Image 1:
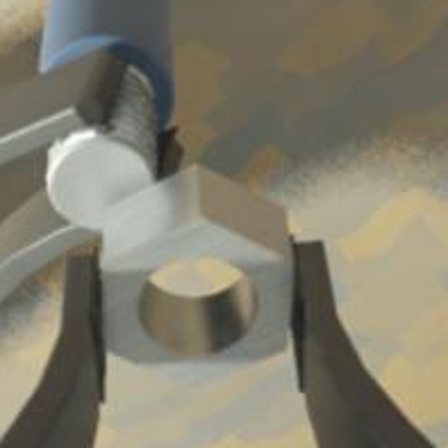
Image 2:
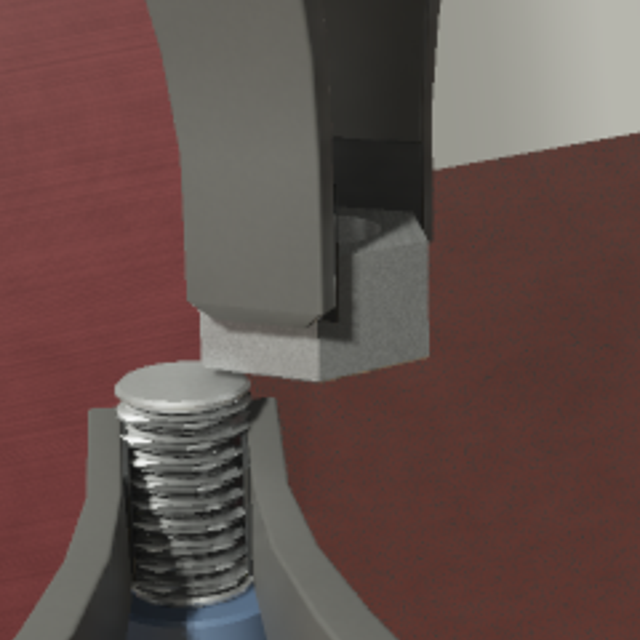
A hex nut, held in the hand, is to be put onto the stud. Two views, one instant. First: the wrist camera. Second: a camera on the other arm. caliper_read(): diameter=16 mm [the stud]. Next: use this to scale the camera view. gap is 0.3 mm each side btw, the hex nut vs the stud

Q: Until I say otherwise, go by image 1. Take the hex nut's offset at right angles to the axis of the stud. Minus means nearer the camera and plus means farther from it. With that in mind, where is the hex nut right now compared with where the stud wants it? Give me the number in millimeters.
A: +10 mm

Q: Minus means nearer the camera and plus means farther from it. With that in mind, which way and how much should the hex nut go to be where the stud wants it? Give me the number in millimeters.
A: -10 mm

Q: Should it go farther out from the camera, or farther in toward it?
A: Farther in toward the camera, 10 mm.

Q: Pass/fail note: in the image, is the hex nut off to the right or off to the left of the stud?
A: Off to the right

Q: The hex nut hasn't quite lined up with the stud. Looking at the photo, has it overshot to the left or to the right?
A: It has overshot to the right.
